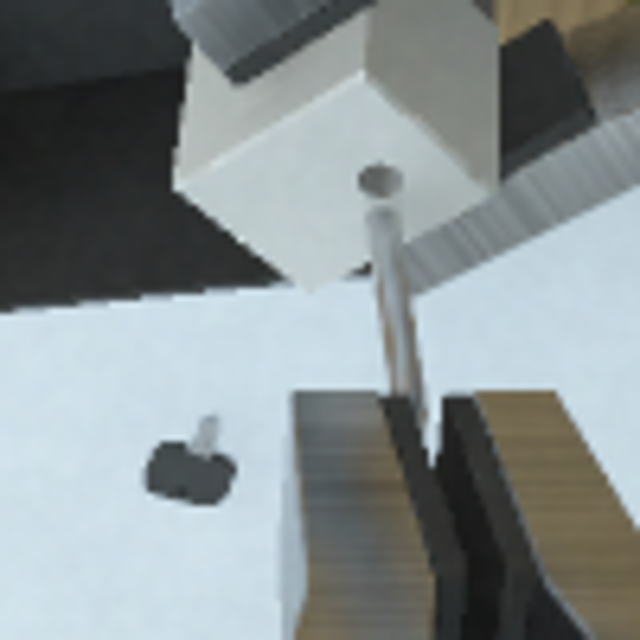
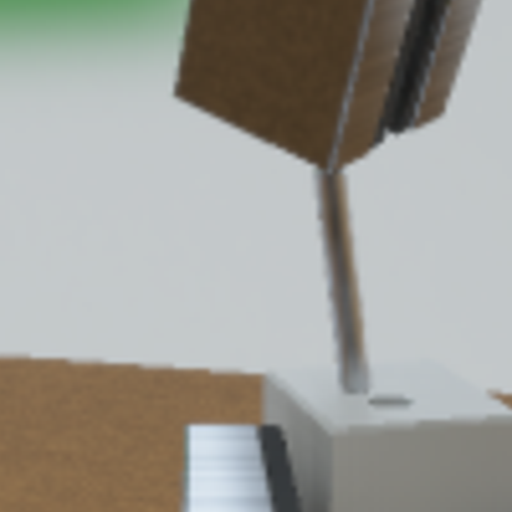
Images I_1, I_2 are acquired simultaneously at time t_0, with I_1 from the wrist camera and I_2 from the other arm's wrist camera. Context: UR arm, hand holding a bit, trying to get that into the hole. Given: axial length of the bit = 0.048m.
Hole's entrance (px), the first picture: (380, 181)
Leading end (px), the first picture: (381, 215)
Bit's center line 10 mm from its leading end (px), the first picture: (394, 303)
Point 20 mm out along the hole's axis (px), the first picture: (371, 355)
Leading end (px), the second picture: (356, 389)
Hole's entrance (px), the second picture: (390, 402)
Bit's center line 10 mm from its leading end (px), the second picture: (344, 288)
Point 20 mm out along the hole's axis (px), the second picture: (392, 188)
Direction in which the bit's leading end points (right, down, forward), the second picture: [0.17, 0.91, 0.38]
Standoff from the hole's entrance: 0.9 mm
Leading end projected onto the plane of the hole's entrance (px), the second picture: (355, 398)
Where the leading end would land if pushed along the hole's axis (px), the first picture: (381, 208)
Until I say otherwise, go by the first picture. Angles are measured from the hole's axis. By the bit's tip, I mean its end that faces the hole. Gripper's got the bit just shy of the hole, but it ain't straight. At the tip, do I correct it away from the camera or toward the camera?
Away
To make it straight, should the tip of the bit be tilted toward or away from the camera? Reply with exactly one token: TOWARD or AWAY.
AWAY
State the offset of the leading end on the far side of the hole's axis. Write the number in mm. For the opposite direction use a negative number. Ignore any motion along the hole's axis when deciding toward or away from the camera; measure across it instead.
+3.4
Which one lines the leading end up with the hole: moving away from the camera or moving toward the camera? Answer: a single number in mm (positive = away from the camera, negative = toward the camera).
-3.4
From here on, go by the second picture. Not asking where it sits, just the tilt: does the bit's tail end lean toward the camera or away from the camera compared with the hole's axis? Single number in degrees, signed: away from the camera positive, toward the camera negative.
-7
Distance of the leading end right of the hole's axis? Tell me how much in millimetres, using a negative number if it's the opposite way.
-3.3
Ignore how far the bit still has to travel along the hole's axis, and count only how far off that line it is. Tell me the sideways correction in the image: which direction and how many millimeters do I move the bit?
Right, 3.3 mm
